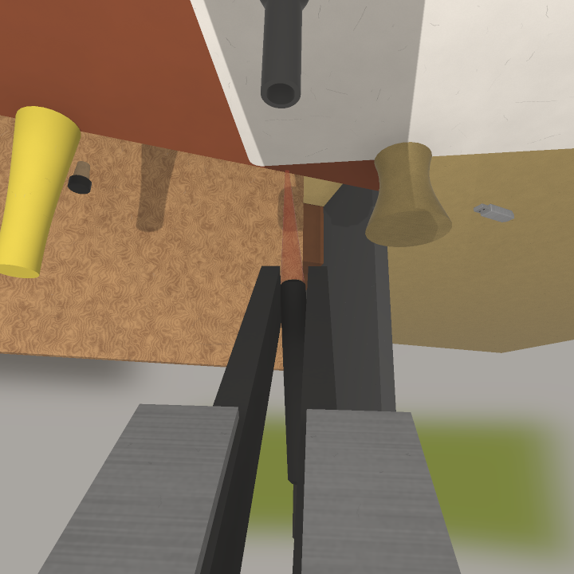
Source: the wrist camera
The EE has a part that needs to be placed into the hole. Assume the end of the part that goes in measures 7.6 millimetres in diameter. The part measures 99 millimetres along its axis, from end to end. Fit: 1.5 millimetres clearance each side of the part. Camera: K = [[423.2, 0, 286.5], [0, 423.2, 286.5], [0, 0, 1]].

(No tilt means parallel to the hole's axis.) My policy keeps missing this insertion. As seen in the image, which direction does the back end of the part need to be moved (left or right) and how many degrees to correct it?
Left, 4 degrees

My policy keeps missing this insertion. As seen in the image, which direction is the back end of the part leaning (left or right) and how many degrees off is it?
Right, 4 degrees

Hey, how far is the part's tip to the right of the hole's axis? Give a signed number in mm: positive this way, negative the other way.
+3.1

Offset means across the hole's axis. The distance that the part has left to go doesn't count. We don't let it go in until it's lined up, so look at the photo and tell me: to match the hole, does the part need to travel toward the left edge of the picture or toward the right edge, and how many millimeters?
Toward the left edge, 3.1 mm

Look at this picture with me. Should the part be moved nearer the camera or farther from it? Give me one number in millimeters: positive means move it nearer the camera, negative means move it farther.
+1.6 mm

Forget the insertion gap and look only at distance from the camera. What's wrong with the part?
Too far from the camera.

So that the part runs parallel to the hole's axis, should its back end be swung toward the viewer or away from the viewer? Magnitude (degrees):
Toward, 2°
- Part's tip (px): [287, 171]
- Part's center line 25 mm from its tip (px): [290, 238]
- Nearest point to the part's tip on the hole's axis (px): [278, 168]
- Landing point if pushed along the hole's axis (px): [289, 97]
